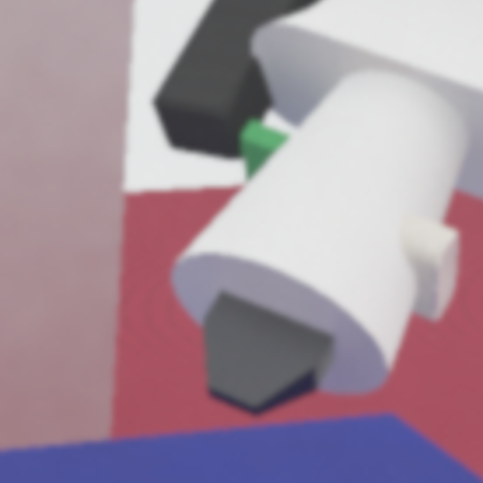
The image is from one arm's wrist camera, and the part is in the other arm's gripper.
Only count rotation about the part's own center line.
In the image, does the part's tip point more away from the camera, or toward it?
Toward
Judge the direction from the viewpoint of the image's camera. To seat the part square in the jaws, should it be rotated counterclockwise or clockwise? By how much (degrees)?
12° counterclockwise
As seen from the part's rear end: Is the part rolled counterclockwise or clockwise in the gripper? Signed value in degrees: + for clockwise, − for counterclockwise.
-12
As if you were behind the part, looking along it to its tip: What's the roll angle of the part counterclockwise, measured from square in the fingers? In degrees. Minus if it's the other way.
12
